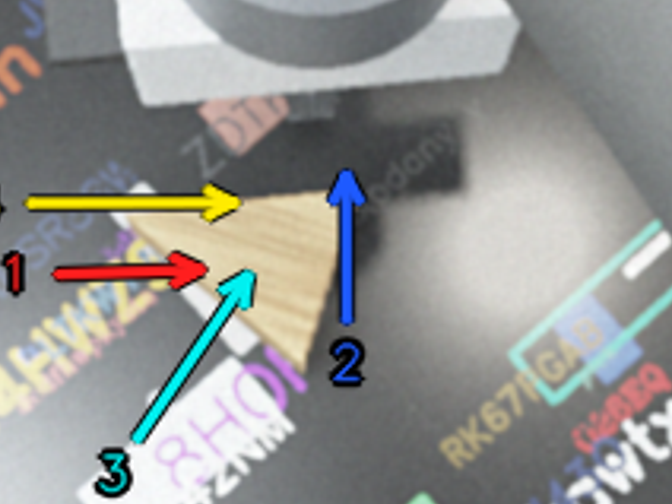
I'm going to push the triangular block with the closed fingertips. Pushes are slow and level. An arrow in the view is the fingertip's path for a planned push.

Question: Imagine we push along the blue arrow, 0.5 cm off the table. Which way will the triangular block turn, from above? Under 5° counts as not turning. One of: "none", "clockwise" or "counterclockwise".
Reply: counterclockwise
